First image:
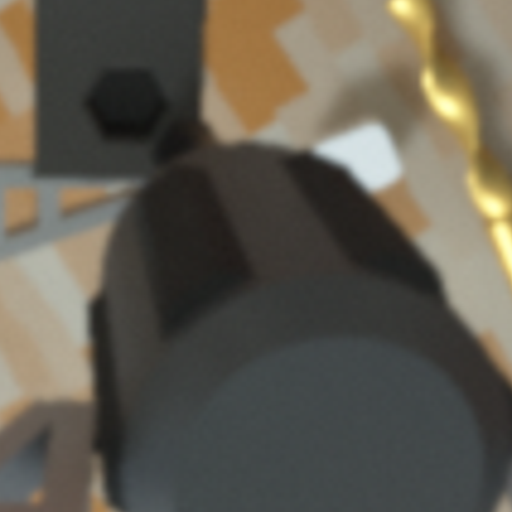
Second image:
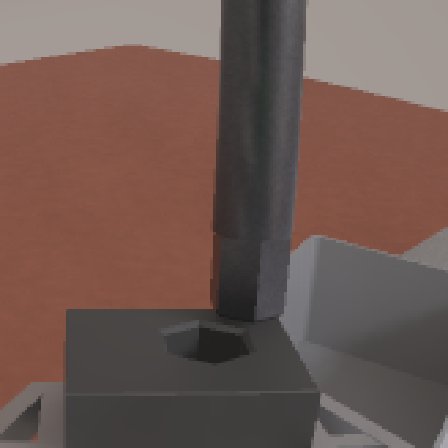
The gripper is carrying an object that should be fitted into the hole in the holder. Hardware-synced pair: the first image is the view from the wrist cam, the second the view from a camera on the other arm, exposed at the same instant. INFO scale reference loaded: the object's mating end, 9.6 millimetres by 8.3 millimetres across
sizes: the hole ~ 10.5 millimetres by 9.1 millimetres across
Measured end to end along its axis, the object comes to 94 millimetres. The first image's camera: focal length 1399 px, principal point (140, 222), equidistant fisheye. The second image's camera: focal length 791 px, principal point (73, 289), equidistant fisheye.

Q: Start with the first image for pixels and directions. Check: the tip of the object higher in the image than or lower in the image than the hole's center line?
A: lower
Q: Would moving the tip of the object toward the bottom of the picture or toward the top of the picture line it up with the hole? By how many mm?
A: up, 6.2 mm
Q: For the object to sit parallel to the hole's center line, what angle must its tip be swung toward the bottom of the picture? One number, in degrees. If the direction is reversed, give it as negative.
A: 1
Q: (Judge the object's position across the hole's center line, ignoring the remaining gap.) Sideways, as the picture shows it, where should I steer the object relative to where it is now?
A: Further left
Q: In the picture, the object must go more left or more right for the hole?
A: More left
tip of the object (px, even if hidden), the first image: (188, 152)
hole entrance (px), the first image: (128, 103)
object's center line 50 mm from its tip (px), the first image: (240, 273)
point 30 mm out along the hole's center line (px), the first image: (132, 155)
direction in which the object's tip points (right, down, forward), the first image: [-0.06, -0.27, 0.96]
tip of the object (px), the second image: (245, 310)
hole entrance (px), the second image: (206, 340)
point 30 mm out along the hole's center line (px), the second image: (221, 68)
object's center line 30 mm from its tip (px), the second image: (262, 60)
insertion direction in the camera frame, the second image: [0.00, 0.93, 0.37]
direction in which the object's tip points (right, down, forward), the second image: [-0.01, 0.94, 0.33]
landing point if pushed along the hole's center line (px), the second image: (245, 313)
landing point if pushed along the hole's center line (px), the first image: (187, 152)
